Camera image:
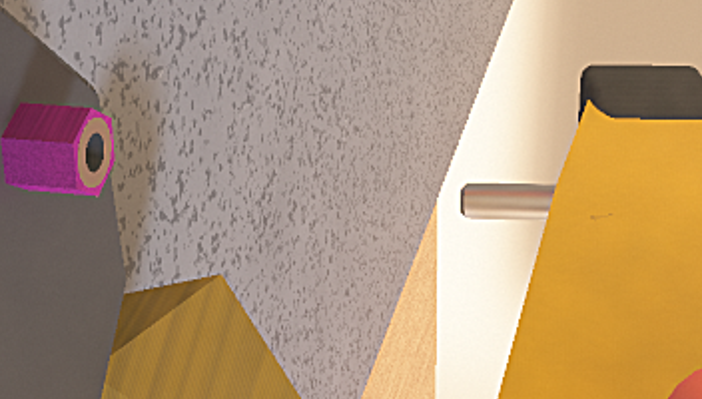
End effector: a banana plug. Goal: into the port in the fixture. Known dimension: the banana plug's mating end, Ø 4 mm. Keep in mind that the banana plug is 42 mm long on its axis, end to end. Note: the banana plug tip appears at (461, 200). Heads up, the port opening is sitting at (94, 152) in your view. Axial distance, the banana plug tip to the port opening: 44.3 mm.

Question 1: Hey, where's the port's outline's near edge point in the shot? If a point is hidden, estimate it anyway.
(85, 151)
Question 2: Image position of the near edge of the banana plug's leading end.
(459, 200)
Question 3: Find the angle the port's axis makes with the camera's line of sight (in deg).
64
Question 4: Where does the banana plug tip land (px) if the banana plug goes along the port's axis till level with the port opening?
(84, 169)
